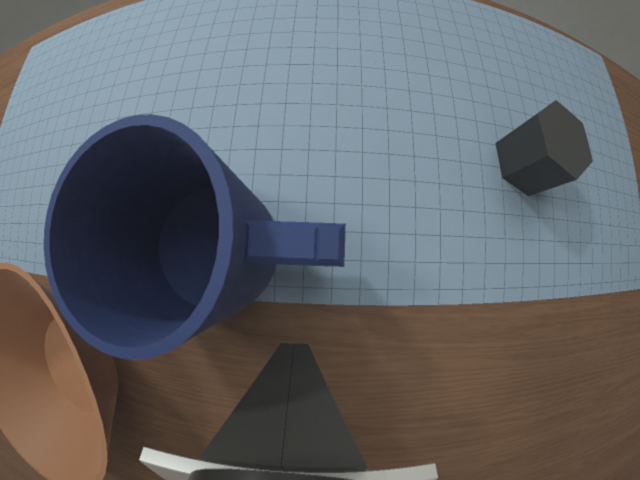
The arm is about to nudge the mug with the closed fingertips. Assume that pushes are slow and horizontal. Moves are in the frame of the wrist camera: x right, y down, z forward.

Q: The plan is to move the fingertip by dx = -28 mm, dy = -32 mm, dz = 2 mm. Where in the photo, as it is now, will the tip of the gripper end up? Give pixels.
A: (231, 275)

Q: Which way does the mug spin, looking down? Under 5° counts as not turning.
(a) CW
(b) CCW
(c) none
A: c
